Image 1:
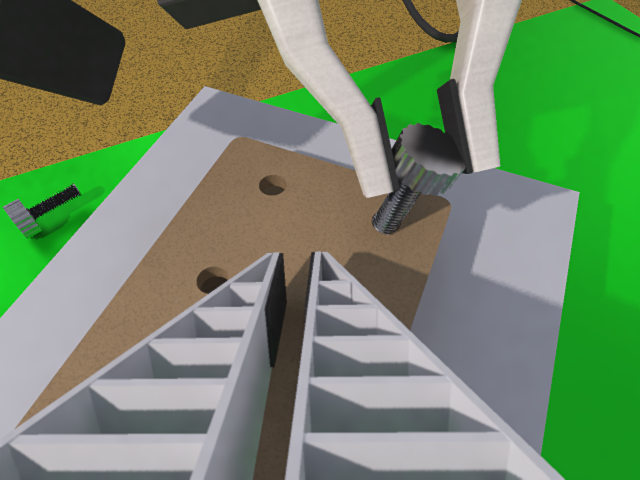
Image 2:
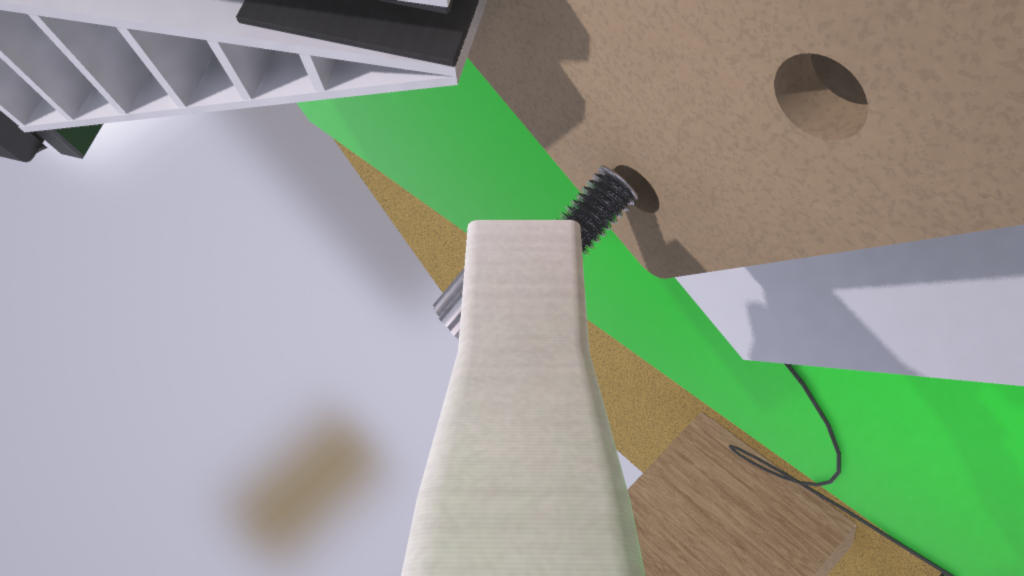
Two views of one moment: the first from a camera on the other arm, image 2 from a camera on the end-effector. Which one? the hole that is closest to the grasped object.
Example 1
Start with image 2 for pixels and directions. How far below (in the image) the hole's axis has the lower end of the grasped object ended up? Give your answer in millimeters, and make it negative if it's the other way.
-2.6

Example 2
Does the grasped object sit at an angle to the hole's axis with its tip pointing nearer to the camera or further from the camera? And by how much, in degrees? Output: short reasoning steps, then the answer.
If it were straight, the grasped object would be seen about 65° from end-on
It's seen about 81° from end-on
Its tail end leans 81 - 65 = 16° further from the camera, so its tip points nearer to the camera
Final answer: 16° nearer

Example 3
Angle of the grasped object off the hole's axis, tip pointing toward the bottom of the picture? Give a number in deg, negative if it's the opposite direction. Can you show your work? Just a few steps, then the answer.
Tip at (620, 181)
10 mm back along its center line: (577, 231)
If it were straight, that would be at (574, 222)
The difference has a component of 7.9 px toward the bottom of the picture
At about 6.59 px/mm, that's 7.9 / 6.59 = 1.2 mm
Its tail end leans asin(1.2 / 10) = 7° that way, so its tip points toward the top of the picture
Final answer: -7

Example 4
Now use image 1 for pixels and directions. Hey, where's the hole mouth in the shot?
(386, 221)

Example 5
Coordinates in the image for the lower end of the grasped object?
(383, 225)

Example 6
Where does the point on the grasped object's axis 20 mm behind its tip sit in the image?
(411, 182)

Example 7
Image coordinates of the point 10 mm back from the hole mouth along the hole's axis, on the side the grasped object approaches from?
(390, 201)

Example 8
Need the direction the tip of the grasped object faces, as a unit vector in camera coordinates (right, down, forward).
[-0.30, 0.58, 0.75]

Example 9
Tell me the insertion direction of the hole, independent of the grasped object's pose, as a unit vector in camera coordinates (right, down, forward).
[0.00, 0.58, 0.82]

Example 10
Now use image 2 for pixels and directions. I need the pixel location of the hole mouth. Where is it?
(636, 189)

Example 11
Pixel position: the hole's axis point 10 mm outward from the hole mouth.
(590, 231)

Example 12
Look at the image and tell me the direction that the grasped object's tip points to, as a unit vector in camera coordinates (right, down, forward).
[0.65, -0.76, -0.07]

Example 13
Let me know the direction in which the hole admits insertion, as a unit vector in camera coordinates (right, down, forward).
[0.72, -0.66, 0.21]

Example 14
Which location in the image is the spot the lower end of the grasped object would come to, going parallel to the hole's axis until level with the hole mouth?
(625, 176)

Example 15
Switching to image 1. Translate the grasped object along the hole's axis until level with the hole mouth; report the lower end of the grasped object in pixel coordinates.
(383, 227)
